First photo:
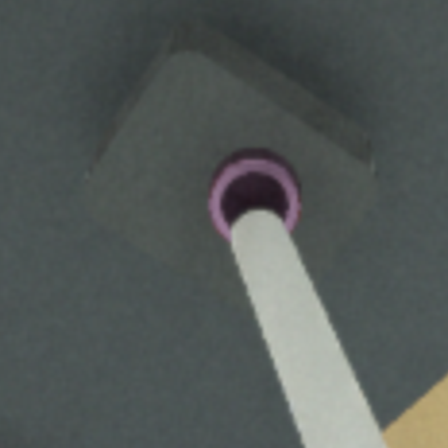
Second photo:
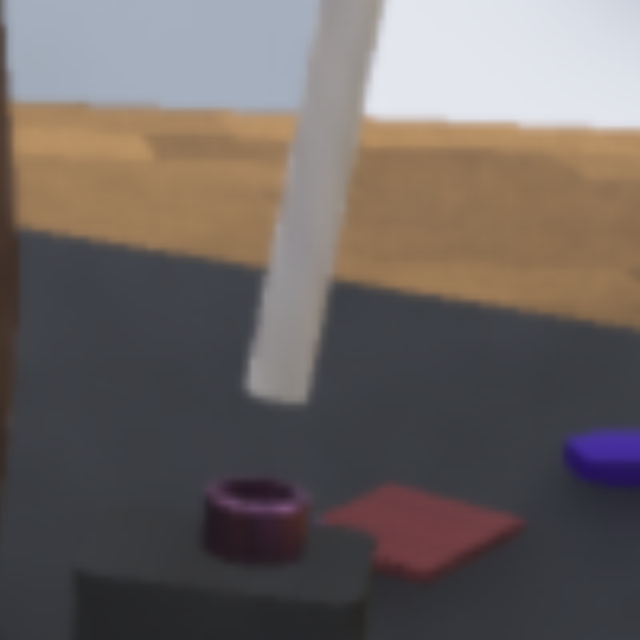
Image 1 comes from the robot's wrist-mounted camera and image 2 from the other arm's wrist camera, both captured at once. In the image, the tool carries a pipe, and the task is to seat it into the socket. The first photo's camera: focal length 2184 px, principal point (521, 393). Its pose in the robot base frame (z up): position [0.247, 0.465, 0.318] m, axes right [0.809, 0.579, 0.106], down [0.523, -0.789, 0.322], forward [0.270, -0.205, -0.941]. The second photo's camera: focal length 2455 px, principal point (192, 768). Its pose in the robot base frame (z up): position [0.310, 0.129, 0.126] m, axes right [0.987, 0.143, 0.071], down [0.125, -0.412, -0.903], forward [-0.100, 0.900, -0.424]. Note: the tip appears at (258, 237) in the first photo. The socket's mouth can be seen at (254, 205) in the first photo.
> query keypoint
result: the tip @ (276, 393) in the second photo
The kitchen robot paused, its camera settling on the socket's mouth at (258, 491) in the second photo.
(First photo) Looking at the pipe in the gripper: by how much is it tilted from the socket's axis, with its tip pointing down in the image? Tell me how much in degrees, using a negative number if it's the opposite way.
0
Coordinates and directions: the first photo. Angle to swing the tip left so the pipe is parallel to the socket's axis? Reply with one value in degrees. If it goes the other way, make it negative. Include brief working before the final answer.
Tip at (258, 237)
50 mm back along its center line: (309, 360)
If it were straight, that would be at (255, 359)
The difference has a component of 53.8 px right
At about 9.43 px/mm, that's 53.8 / 9.43 = 5.7 mm
Its rear end leans asin(5.7 / 50) = 7° that way, so its tip points left
Answer: -7
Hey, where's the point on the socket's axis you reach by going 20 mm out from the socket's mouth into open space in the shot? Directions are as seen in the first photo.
(253, 244)
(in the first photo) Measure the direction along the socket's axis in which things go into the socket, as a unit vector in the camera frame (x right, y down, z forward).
[-0.11, -0.32, 0.94]
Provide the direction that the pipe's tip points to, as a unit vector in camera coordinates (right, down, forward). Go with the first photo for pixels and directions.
[-0.22, -0.32, 0.92]
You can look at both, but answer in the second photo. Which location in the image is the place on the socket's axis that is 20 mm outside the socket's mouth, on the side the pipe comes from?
(272, 325)
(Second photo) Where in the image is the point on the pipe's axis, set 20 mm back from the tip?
(309, 221)
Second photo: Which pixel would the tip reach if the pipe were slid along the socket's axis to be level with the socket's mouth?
(267, 493)
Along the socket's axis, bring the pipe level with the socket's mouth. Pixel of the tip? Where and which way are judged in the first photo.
(259, 214)
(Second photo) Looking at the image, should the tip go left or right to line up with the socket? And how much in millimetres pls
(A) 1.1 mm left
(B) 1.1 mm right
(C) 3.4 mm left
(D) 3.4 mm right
A
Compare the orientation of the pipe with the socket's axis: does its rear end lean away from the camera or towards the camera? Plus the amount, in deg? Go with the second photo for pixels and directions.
3 degrees away
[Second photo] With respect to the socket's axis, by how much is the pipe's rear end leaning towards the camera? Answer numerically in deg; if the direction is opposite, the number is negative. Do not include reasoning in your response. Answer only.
-3
